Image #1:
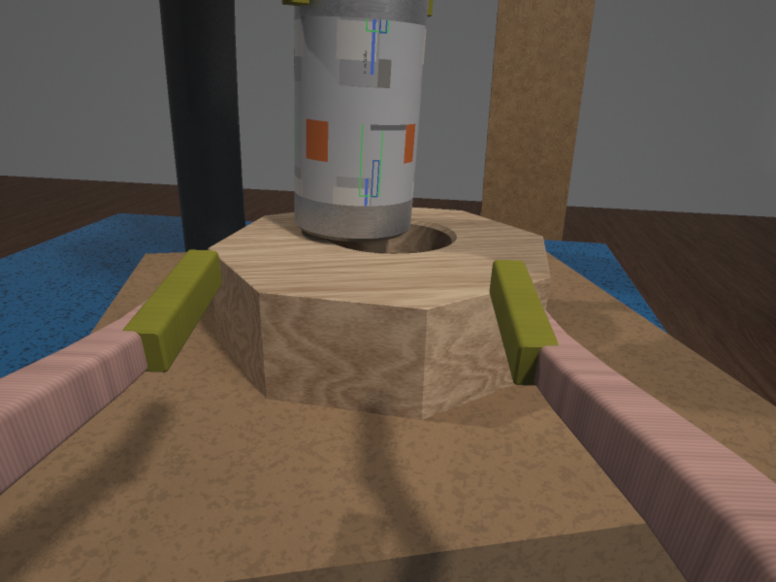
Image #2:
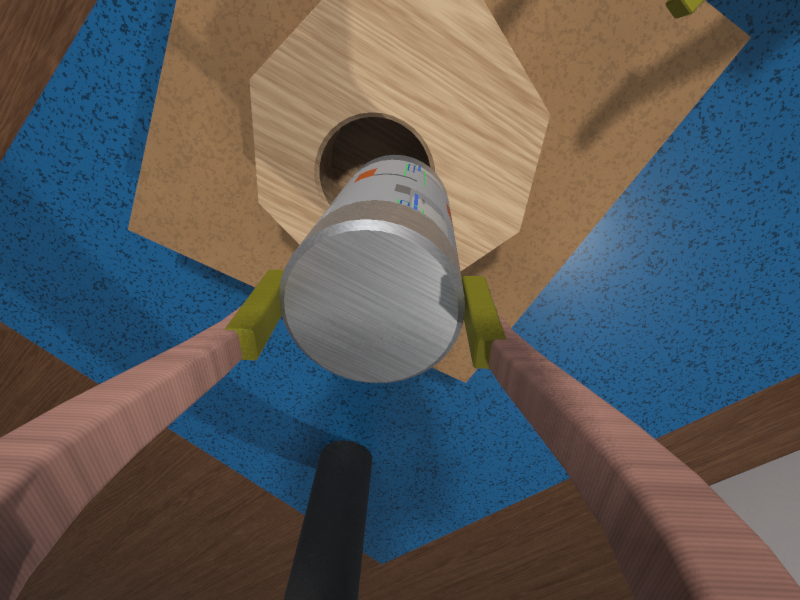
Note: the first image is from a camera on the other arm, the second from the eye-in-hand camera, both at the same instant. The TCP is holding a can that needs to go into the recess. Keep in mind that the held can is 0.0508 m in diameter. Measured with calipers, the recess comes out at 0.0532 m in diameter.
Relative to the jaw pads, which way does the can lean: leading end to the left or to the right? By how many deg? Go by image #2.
2 deg right

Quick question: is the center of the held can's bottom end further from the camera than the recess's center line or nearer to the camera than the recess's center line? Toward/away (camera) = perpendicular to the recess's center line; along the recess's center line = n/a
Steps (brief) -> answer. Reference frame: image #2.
Image #2: leading end at (396, 209), recess at (374, 178)
Image #1: leading end at (352, 225), recess at (390, 233)
Let g be the gap along the axis, d the offset away from image #2's camera, and s the offset to the right in image #2
s ≈ 13.1 mm
In image #2 it looks 9.6 mm out along the axis: 0.25 g + 0.96 d - 0.12 s = 9.6
In image #1 it looks 3.0 mm out along the axis: 0.96 g + 0.24 d - 0.12 s = 3.0
Solving: g = 2.0 mm, d = 11.1 mm
Final answer: Further

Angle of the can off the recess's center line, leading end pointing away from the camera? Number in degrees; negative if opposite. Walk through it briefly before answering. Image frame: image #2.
If it were straight, the can would be seen about 18° from end-on
It's seen about 16° from end-on
Its back end leans 18 - 16 = 2° nearer to the camera, so its leading end points further from the camera
Final answer: 2
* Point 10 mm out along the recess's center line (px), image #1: (391, 211)
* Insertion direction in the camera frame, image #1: [-0.02, 0.93, 0.37]
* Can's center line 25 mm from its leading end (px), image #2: (392, 225)
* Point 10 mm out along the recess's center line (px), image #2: (372, 184)
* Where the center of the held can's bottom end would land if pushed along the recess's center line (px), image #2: (396, 207)
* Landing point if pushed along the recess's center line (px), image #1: (352, 230)
